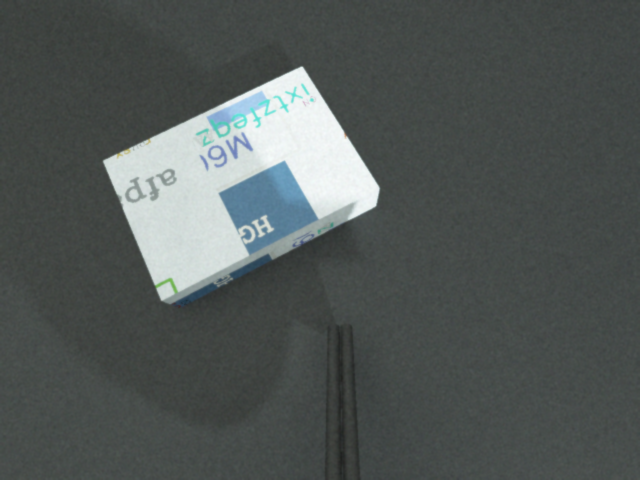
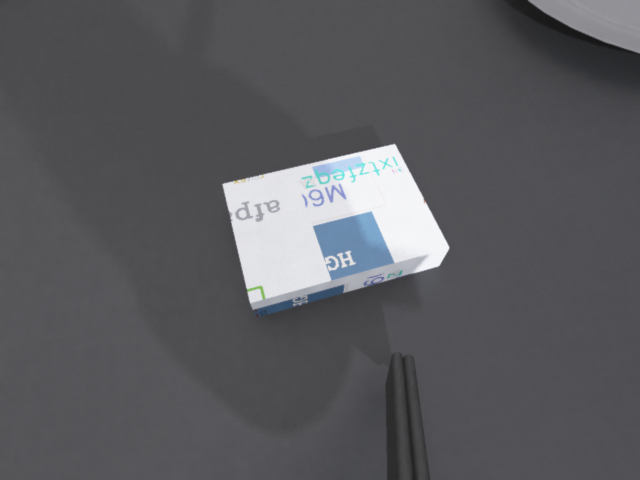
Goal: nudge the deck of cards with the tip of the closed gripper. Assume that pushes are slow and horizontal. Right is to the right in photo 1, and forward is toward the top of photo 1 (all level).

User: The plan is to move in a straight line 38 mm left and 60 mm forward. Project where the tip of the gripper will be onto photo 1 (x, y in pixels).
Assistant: [236, 175]

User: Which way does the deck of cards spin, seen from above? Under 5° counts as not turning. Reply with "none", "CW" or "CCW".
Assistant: none

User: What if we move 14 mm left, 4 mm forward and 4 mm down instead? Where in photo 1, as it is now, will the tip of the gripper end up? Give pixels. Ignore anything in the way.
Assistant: [298, 329]
